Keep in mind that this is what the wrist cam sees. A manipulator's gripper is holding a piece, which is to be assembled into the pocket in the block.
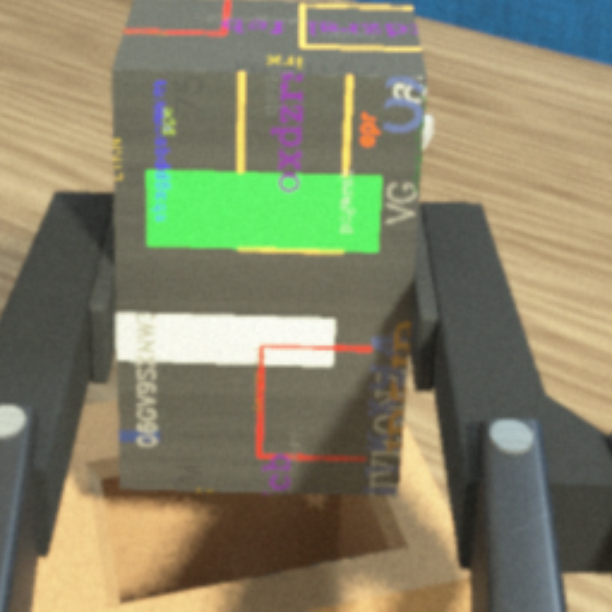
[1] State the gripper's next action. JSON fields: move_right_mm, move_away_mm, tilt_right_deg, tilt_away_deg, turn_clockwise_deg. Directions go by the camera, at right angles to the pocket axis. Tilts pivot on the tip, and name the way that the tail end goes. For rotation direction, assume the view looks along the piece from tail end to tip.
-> {"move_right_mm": -2.9, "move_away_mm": 0.3, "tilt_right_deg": 0, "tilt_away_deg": 0, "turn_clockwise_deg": -15}
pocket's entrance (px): (241, 503)
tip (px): (261, 433)
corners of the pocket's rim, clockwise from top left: (100, 468), (343, 427), (391, 539), (120, 592)
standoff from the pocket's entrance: 13 mm
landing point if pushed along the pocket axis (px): (260, 505)
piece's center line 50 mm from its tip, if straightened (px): (268, 134)
